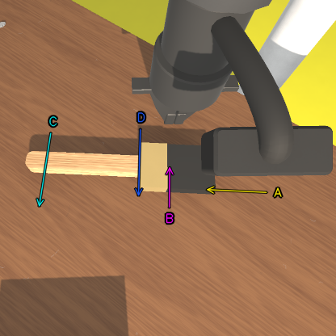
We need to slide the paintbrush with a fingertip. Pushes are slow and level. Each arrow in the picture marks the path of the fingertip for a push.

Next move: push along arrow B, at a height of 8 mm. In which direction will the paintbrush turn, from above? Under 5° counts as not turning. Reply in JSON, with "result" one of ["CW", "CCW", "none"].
{"result": "CCW"}
